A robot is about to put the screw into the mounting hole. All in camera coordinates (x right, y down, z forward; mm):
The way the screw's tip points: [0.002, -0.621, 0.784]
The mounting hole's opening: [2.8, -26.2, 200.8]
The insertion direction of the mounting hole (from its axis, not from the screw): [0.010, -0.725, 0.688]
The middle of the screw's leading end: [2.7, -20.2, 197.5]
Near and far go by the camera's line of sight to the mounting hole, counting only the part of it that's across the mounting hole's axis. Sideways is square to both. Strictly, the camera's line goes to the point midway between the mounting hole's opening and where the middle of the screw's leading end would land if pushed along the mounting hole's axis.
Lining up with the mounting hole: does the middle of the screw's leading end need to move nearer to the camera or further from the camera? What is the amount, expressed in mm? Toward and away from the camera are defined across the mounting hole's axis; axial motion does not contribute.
Nearer, 2 mm

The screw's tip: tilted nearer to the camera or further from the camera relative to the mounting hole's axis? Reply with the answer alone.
Further

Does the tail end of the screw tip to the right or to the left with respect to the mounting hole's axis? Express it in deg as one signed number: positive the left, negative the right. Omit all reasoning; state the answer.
-1
